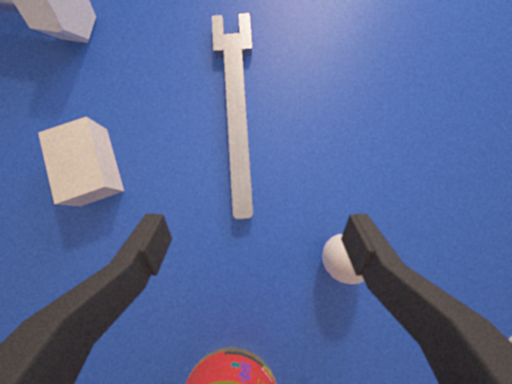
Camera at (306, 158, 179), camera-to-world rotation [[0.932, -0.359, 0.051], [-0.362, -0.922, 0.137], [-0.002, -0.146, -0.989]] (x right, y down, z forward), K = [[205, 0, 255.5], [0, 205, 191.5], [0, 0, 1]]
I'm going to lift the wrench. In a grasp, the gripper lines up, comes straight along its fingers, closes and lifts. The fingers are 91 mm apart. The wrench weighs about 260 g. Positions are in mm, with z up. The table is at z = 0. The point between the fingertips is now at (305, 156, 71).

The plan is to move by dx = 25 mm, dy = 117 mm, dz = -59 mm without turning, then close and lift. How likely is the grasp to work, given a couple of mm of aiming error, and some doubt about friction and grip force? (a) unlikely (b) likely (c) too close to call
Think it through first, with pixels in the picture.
Open fingertips: (183, 90) and (286, 90)
Their height above the table: 12 mm
Way in: clear.
The fingers overlap it by 6 mm from their tips.
Width at the pads: 15 mm
Once gripped, the pads press on it about 5° from head-on.
Weight: about 260 g
Center of mass: (236, 102)
The pads can hold that.
Answer: b

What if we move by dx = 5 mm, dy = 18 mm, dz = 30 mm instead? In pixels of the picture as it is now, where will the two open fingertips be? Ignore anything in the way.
(135, 179) and (369, 179)

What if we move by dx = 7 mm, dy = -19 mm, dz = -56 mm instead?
(214, 245) and (332, 245)

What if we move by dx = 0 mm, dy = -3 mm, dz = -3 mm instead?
(172, 231) and (344, 231)

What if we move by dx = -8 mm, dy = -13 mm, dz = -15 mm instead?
(173, 252) and (331, 252)
